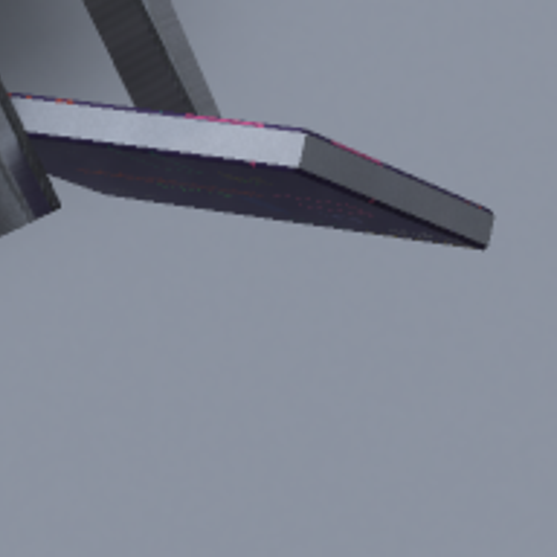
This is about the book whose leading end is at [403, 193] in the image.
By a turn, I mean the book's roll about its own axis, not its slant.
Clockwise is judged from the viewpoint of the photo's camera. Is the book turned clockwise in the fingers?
Yes
